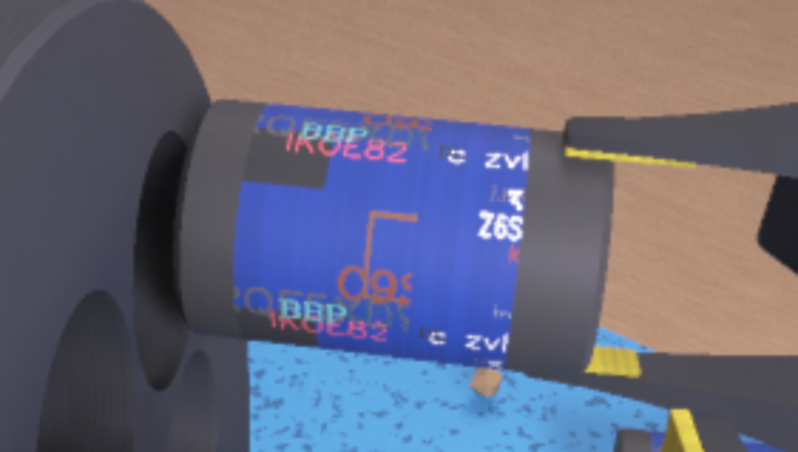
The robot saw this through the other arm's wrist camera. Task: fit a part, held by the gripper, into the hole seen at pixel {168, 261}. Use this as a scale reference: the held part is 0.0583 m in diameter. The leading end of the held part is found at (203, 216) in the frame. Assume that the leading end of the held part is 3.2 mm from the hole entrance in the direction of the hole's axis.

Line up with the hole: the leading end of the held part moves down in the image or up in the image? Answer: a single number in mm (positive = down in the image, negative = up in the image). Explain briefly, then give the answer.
Leading end at (203, 216), hole at (168, 261)
Gap along the axis ≈ 3.2 mm
Pushed straight in, it lands at (191, 215)
Its miss has a component of 46.6 px up in the image
Scale that way ≈ 4.18 px/mm
Offset = 46.6 / 4.18 = 11.1 mm
Final answer: 11.1
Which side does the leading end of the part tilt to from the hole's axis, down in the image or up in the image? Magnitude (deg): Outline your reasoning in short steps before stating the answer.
Leading end at (203, 216)
50 mm back along its center line: (404, 237)
If it were straight, that would be at (405, 224)
The difference has a component of 12.8 px down in the image
At about 4.11 px/mm, that's 12.8 / 4.11 = 3.1 mm
Its rear end leans asin(3.1 / 50) = 4° that way, so its leading end points up in the image
Final answer: 4 deg up
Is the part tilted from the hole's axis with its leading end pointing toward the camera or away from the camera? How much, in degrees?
1 deg away
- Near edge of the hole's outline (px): (133, 262)
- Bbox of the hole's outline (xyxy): [132, 131, 197, 391]
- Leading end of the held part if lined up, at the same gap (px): (182, 261)
